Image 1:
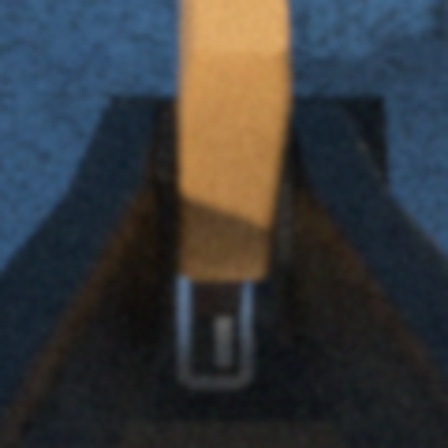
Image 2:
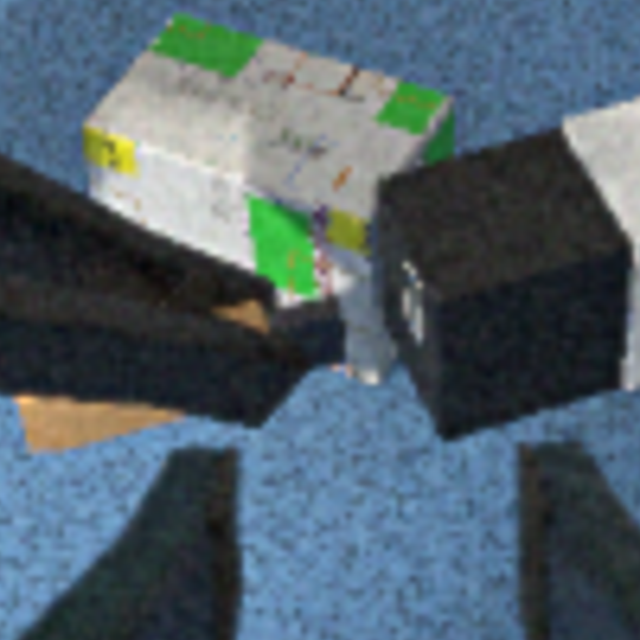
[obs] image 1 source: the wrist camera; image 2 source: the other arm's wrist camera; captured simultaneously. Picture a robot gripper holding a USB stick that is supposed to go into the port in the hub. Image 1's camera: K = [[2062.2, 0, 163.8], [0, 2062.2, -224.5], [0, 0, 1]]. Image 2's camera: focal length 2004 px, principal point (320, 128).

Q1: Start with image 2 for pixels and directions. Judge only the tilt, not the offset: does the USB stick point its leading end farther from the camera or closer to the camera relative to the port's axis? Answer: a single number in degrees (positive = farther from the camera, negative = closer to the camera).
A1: -1.4

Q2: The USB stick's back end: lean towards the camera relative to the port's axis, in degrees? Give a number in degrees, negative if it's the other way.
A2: -1.4

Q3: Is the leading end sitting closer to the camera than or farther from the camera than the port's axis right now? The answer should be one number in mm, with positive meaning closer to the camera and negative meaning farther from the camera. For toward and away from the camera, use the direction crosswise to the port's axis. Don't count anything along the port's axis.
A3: -0.9

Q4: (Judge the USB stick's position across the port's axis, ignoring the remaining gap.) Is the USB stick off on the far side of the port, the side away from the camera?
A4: Yes

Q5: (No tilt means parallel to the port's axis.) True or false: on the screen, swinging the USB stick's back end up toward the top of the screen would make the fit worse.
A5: True

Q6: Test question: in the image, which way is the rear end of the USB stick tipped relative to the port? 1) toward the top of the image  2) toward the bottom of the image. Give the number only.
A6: 1
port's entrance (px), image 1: (214, 314)
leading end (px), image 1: (216, 255)
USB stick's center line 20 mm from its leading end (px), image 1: (223, 161)
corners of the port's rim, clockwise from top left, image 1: (189, 252), (239, 252), (240, 377), (188, 377)
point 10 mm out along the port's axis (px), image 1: (214, 274)
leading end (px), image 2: (341, 327)
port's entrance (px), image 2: (413, 302)
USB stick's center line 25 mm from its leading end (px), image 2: (187, 368)
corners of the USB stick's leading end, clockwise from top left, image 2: (335, 291), (343, 312), (347, 362), (339, 341)
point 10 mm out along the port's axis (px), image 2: (354, 320)
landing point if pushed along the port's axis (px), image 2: (413, 305)
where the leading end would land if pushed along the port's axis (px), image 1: (216, 303)
